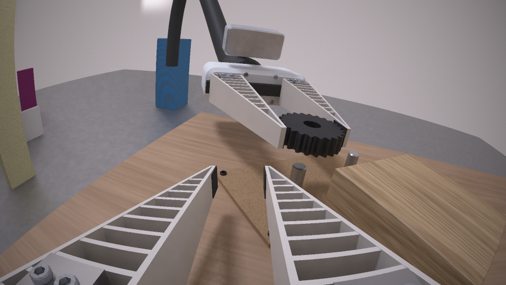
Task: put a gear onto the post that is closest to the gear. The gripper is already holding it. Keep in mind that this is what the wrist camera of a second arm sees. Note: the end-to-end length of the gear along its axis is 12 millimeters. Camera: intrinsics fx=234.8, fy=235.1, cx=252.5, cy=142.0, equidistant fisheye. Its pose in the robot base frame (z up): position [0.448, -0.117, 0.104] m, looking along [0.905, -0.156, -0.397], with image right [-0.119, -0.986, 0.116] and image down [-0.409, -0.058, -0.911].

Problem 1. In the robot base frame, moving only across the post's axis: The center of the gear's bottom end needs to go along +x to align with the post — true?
No
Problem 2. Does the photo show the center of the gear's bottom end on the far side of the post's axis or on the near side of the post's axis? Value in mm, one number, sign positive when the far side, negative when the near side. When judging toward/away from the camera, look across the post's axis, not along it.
+4.2
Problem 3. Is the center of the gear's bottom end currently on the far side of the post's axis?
Yes
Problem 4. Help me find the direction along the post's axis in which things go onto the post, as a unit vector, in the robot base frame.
[0.00, 0.00, -1.00]
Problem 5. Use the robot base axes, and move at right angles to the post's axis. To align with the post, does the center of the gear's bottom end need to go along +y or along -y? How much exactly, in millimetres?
3.4 mm +y
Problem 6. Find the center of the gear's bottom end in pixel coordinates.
(308, 140)
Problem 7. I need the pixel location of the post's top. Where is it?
(300, 165)
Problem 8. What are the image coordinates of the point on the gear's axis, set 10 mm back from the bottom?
(311, 127)
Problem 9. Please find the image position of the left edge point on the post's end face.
(294, 164)
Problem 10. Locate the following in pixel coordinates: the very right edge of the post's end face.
(305, 167)
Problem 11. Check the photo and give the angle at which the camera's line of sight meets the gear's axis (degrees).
67.5
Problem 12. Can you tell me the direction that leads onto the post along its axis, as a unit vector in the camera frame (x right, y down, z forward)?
[-0.12, 0.91, 0.40]
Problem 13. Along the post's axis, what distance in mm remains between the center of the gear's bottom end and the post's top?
17.6 mm
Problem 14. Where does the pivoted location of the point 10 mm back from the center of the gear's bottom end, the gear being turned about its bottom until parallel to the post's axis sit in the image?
(311, 127)
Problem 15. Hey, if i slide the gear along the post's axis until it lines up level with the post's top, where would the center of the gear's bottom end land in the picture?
(303, 163)
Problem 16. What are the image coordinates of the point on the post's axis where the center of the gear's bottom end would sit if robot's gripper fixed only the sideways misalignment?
(305, 142)
